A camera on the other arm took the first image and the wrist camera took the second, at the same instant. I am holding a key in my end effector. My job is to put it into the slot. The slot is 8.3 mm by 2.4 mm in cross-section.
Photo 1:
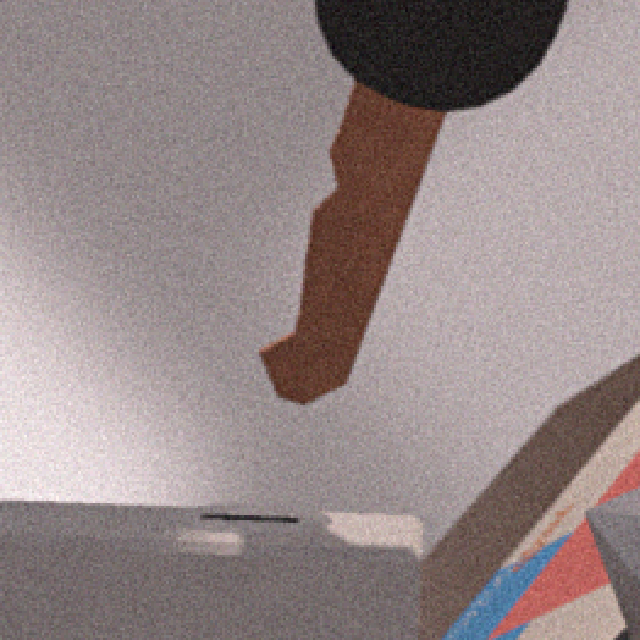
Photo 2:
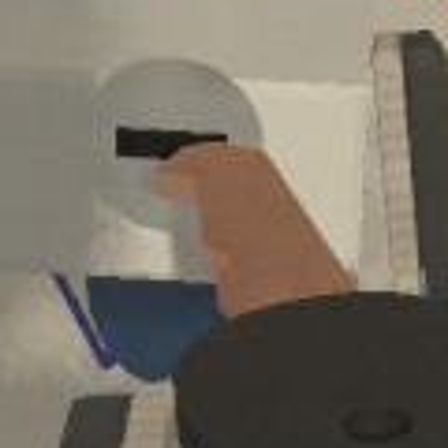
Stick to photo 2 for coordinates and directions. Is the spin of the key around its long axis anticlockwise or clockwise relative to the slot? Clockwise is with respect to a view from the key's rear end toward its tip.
anticlockwise

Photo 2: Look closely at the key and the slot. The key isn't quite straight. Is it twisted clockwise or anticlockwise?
anticlockwise

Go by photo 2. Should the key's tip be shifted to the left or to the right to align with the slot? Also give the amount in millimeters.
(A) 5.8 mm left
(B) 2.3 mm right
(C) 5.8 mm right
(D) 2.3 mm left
D

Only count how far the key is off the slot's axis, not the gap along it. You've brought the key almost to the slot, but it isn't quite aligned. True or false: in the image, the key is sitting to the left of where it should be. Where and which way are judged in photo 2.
False

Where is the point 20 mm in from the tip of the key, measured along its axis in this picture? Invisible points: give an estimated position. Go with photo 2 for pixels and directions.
x=275, y=277

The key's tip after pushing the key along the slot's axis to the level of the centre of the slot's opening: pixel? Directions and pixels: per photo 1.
x=287, y=514

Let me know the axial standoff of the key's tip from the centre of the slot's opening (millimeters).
10.0

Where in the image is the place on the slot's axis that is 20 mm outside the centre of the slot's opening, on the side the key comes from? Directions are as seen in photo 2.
x=144, y=244

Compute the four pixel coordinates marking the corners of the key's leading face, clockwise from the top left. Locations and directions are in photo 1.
x=277, y=392, x=303, y=401, x=303, y=406, x=277, y=397

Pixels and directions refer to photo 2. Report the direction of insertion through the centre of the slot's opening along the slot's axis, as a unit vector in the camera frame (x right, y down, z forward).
[0.03, -0.33, 0.94]

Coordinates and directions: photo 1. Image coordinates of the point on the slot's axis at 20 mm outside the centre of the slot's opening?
x=254, y=282

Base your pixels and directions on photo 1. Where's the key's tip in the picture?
x=290, y=399

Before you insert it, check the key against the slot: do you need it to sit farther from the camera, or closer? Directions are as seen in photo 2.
Farther

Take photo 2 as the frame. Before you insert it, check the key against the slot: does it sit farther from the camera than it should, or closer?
Closer

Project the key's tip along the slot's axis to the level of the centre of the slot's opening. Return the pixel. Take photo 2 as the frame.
x=212, y=111

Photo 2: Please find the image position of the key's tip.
x=201, y=156

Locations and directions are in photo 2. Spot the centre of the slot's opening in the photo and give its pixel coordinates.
x=171, y=145

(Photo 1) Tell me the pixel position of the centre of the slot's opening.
x=249, y=518

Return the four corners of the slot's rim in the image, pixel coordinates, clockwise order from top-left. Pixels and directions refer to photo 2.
x=116, y=126, x=227, y=133, x=226, y=163, x=115, y=156

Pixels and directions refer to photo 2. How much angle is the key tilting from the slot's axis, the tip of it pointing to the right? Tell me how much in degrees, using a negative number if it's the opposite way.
-19

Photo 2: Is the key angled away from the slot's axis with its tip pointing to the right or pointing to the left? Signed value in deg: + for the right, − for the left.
-19

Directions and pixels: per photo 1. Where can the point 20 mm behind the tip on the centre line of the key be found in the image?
x=371, y=174

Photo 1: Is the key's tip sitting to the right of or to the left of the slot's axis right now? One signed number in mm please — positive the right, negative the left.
3.2

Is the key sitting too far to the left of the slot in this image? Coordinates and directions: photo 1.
No
